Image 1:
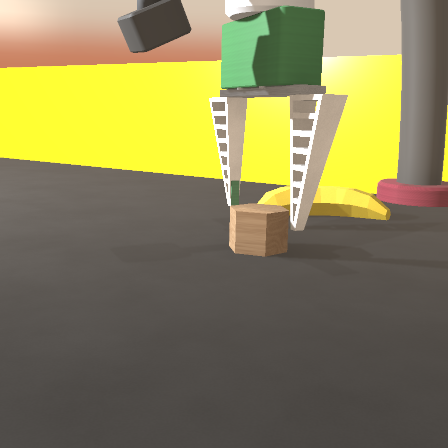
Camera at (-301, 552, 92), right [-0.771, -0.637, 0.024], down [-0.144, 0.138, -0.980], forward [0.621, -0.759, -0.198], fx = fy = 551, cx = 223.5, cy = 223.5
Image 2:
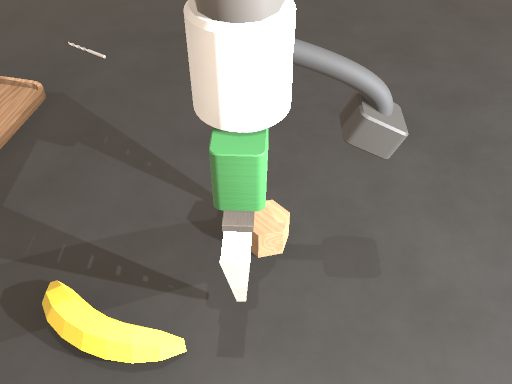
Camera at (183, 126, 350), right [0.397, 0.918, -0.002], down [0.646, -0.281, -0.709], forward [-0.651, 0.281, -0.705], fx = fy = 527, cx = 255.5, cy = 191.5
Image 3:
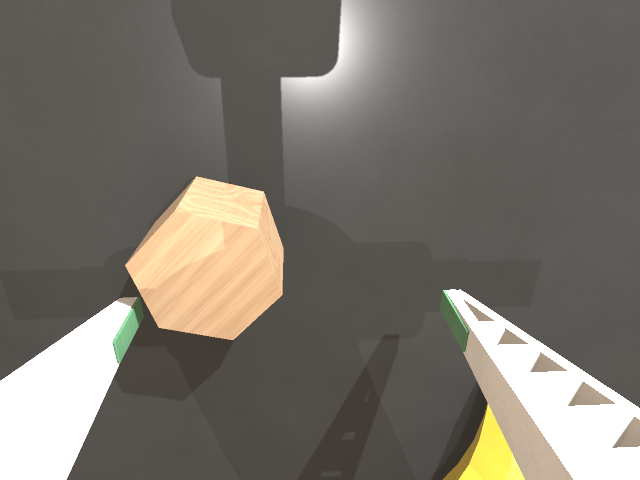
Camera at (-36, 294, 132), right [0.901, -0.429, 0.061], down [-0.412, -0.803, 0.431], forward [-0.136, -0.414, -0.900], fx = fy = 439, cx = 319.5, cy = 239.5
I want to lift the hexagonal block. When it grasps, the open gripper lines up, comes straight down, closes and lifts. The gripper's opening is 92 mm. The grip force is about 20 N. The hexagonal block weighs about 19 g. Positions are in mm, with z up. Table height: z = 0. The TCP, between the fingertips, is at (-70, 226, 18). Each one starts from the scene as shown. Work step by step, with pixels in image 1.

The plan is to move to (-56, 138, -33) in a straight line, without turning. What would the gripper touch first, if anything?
Path of the gripper's tip: (261, 216) to (304, 257)
Height above the table: 18 mm to -33 mm
After 37 mm, a finger hits the table at (307, 246).
Answer: The table

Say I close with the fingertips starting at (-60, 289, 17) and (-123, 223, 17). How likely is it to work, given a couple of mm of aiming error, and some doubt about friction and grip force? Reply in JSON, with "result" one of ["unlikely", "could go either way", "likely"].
Open fingertips: (193, 228) and (328, 228)
Their height above the table: 17 mm
Way in: clear.
The fingers overlap it by 12 mm from their tips.
Width at the pads: 36 mm
Once gripped, the pads press on it head-on.
Weight: about 19 g
Center of mass: (258, 228), 10 mm horizontally from the middle of where it's gripped
The pads can hold that.
Answer: {"result": "likely"}

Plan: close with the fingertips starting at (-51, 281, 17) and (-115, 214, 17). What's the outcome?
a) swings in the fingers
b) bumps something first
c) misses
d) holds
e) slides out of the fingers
Open fingertips: (192, 224) and (323, 224)
Their height above the table: 17 mm
Way in: clear.
The fingers overlap it by 12 mm from their tips.
Width at the pads: 36 mm
Once gripped, the pads press on it head-on.
Weight: about 19 g
Center of mass: (258, 228), 3 mm horizontally from the middle of where it's gripped
The pads can hold that.
Answer: d

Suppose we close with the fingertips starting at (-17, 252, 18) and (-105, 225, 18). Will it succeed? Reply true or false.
Open fingertips: (185, 210) and (303, 222)
Their height above the table: 18 mm
Way in: clear.
The fingers overlap it by 10 mm from their tips.
They only catch its edge, so the first finger pushes it aside.
Answer: false

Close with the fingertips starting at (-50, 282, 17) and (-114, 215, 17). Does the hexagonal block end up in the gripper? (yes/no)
Open fingertips: (190, 223) and (321, 223)
Their height above the table: 17 mm
Way in: clear.
The fingers overlap it by 11 mm from their tips.
Width at the pads: 36 mm
Once gripped, the pads press on it head-on.
Weight: about 19 g
Center of mass: (258, 228), 2 mm horizontally from the middle of where it's gripped
The pads can hold that.
Answer: yes

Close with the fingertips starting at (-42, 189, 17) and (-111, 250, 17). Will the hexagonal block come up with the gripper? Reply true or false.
Open fingertips: (260, 207) and (290, 230)
Their height above the table: 17 mm
Way in: clear.
The fingers overlap it by 12 mm from their tips.
They only catch its edge, so the first finger pushes it aside.
Answer: false
